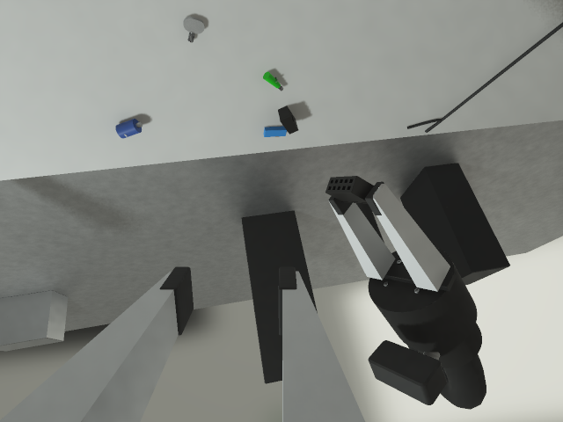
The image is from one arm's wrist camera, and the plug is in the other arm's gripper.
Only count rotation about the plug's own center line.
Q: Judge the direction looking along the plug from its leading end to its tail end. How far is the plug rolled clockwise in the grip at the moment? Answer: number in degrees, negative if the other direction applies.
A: +4.6
